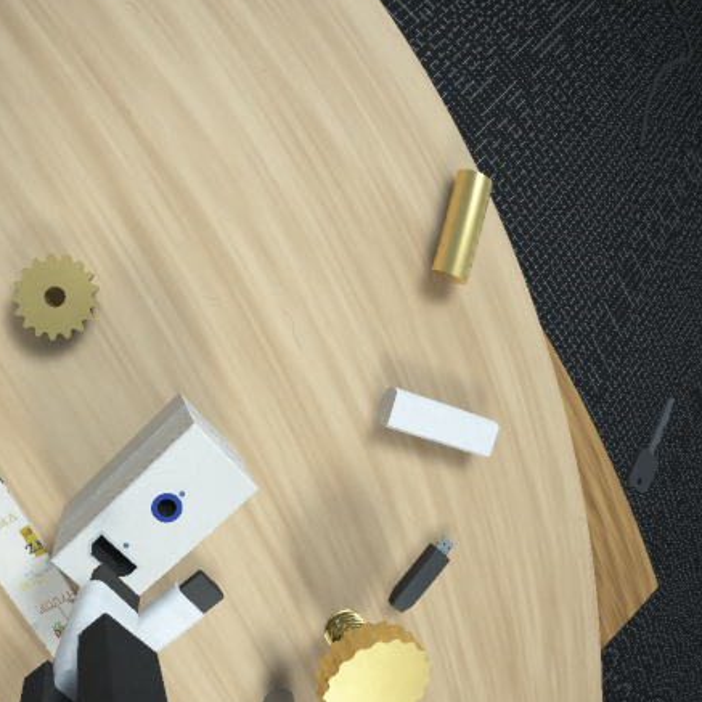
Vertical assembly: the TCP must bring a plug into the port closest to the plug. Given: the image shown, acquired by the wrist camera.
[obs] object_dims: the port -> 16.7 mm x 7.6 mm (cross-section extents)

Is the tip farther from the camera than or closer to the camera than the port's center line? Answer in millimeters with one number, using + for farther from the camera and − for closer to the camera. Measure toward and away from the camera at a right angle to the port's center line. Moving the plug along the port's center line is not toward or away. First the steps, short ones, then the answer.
Tip at (113, 586), port at (111, 558)
Gap along the axis ≈ 16.0 mm
Pushed straight in, it lands at (114, 562)
Its miss has a component of 4.3 px farther from the camera
Scale that way ≈ 2.74 px/mm
Offset = 4.3 / 2.74 = 1.6 mm
So: 1.6
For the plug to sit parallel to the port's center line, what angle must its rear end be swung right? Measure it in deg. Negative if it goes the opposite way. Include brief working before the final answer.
Tip at (113, 586)
10 mm back along its center line: (109, 603)
If it were straight, that would be at (112, 602)
The difference has a component of 3.7 px left
At about 3.47 px/mm, that's 3.7 / 3.47 = 1.1 mm
Its rear end leans asin(1.1 / 10) = 6° that way, so its tip points right
So: 6
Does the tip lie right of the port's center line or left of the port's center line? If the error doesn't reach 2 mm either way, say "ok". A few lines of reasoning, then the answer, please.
Tip at (113, 586), port at (111, 558)
Gap along the axis ≈ 16.0 mm
Pushed straight in, it lands at (114, 562)
Its miss has a component of 3.1 px right
Scale that way ≈ 3.06 px/mm
Offset = 3.1 / 3.06 = 1.0 mm
So: ok
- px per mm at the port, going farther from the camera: 2.8
